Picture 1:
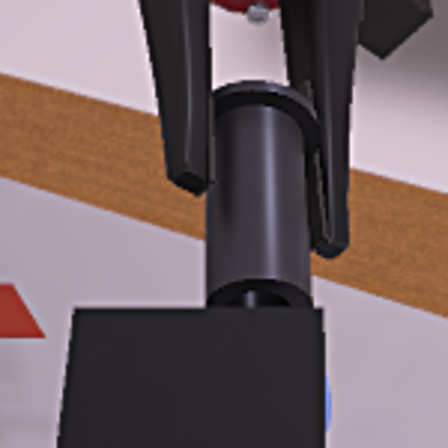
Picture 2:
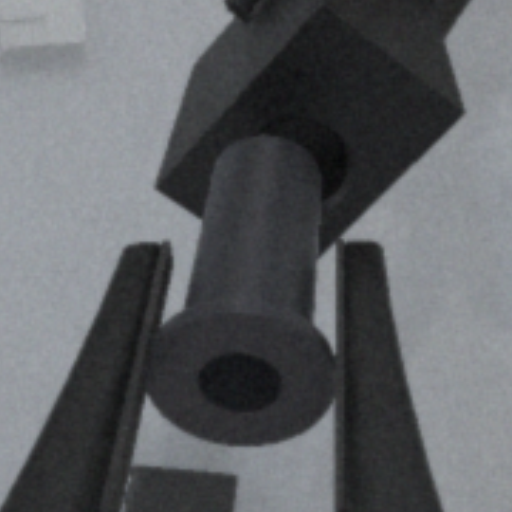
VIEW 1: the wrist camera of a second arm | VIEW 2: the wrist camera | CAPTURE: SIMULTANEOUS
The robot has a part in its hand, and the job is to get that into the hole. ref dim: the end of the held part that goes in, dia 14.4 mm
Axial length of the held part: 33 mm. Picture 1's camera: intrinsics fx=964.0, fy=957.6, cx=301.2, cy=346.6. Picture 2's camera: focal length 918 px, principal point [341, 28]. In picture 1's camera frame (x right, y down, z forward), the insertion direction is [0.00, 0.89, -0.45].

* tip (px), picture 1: [258, 310]
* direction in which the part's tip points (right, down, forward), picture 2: [0.01, -0.48, 0.88]

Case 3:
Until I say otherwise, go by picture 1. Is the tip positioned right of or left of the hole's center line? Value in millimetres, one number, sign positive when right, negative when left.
6

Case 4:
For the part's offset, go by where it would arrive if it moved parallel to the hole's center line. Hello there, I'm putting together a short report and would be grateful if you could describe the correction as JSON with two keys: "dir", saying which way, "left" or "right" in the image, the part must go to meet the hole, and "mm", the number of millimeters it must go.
{"dir": "left", "mm": 6}
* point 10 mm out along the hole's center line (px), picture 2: [295, 206]
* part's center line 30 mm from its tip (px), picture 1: [254, 144]

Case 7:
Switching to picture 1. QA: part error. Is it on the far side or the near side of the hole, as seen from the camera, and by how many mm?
Near side, 2 mm
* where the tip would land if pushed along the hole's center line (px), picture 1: [257, 386]
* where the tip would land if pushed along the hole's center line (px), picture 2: [271, 138]
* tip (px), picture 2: [267, 180]
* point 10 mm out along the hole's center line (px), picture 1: [214, 323]
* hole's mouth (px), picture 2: [297, 168]

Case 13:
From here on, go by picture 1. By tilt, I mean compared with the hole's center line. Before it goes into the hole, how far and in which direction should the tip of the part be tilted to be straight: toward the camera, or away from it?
5° away from the camera

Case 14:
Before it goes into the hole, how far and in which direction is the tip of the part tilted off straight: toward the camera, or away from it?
5° toward the camera
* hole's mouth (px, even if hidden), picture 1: [210, 391]

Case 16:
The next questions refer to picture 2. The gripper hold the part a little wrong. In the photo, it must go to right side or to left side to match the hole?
Right side

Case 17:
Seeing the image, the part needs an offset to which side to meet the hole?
The right
